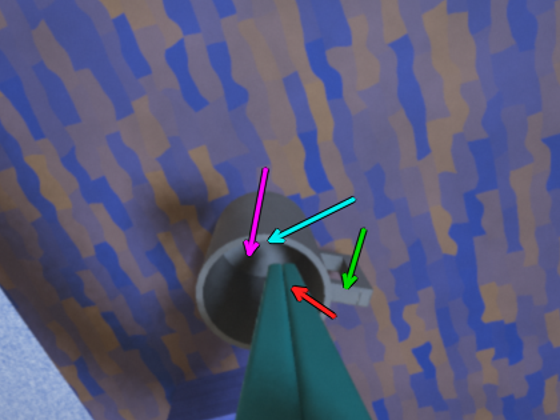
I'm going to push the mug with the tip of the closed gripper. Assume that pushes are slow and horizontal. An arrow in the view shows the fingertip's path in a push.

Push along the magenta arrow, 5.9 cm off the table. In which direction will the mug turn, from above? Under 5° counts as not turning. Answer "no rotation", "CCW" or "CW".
CCW
